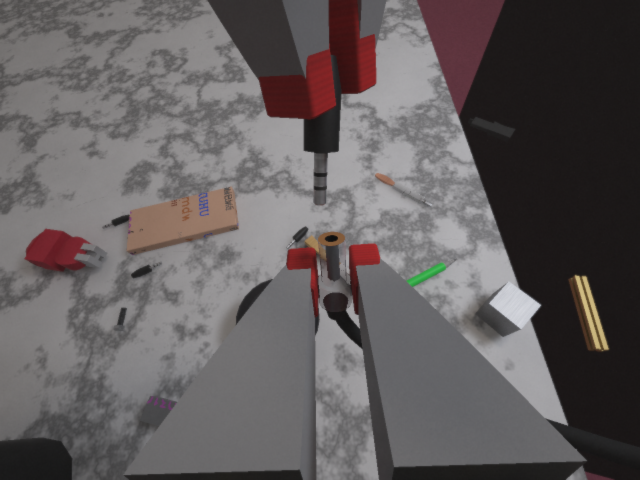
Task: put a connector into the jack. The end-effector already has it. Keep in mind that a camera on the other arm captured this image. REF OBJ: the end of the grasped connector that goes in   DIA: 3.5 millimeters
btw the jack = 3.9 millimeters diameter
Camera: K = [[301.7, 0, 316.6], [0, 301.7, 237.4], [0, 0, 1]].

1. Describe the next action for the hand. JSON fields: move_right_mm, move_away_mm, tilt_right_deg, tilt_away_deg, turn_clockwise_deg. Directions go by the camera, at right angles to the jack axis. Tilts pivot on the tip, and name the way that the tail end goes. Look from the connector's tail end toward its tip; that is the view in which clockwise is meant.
{"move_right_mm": 2.6, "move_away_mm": 0.5, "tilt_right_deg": -6, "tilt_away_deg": -8, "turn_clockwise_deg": 0}
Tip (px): [319, 204]
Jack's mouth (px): [331, 238]
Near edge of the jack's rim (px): [331, 242]
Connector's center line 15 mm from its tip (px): [321, 146]
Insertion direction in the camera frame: [0.08, 0.86, 0.51]
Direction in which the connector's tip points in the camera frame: [-0.02, 0.92, 0.39]
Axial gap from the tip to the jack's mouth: 11.3 mm
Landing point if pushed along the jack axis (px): [322, 240]
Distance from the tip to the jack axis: 2.6 mm
